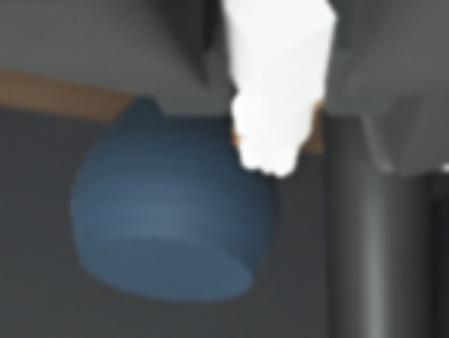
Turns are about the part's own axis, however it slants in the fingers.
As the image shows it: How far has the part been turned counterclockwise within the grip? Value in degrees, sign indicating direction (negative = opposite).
+31
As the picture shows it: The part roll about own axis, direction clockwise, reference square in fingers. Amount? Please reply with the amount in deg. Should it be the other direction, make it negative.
-31
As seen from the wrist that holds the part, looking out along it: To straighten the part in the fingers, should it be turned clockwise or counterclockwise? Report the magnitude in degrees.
Clockwise, 31 deg
